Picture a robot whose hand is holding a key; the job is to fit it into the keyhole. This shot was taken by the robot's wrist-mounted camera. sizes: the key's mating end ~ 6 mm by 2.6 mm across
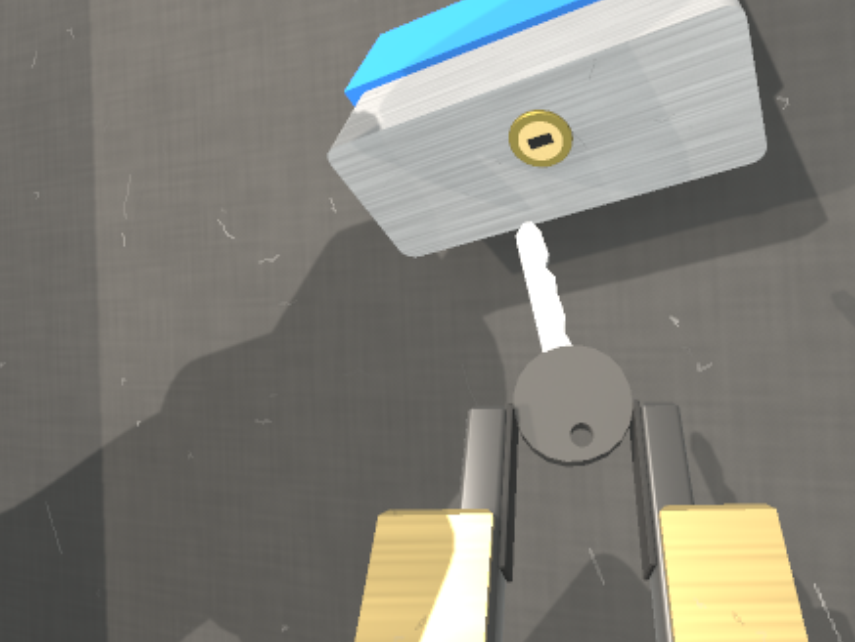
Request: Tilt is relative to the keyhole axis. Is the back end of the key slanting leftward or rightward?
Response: It slants rightward.
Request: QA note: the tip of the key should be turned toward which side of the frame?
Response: Right
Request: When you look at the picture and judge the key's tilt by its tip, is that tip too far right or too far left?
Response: The tip is too far left.
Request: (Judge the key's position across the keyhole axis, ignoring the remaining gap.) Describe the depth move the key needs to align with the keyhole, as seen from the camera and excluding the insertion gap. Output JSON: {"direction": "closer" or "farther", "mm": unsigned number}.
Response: {"direction": "farther", "mm": 3}
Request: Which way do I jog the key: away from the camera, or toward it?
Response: away
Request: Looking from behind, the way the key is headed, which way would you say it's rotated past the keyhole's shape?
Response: Clockwise.
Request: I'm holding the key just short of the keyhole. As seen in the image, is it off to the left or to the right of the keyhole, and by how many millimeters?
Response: To the left, 1 mm
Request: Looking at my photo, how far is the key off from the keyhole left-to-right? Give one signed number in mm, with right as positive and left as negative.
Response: -1 mm
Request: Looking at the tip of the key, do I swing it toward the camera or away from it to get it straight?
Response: Away
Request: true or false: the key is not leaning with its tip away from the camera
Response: true
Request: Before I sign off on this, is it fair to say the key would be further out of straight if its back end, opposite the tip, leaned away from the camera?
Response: Yes
